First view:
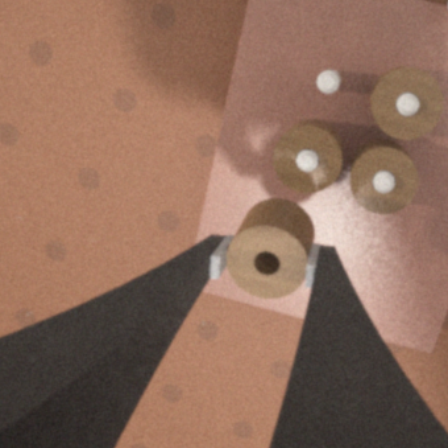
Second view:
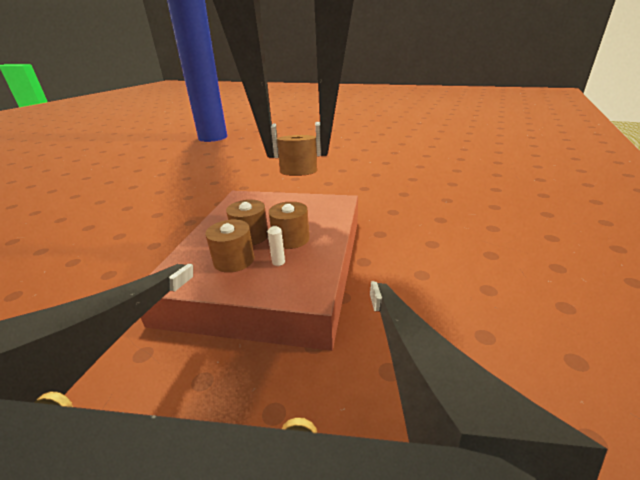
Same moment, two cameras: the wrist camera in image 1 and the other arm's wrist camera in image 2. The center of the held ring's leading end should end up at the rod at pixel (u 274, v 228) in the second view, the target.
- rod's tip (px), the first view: [327, 82]
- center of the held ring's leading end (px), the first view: [278, 231]
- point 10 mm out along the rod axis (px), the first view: [325, 83]
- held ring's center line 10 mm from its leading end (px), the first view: [272, 247]
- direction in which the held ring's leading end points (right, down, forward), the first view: [0.07, -0.36, 0.93]
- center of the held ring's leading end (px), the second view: [298, 171]
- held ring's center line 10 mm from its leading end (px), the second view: [297, 153]
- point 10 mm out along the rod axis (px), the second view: [271, 209]
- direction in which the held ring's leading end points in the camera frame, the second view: [0.03, 0.91, 0.41]
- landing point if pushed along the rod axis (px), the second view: [300, 190]
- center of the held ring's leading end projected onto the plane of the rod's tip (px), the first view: [284, 219]
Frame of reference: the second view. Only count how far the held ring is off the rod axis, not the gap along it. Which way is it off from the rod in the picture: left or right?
Right
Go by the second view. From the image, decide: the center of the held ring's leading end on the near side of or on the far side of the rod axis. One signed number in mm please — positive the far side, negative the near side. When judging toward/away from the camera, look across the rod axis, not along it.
42
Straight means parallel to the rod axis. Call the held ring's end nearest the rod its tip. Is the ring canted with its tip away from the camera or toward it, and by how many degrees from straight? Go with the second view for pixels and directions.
Tip toward the camera, 7.4°
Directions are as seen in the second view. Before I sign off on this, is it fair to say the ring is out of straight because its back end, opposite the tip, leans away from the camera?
Yes
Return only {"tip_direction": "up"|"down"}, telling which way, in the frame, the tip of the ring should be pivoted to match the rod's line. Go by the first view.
{"tip_direction": "down"}
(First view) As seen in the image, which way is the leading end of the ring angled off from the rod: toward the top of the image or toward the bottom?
top
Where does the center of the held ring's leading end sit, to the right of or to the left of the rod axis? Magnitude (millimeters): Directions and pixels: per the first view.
14 mm left
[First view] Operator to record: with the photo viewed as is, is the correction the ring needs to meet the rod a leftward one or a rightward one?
Rightward
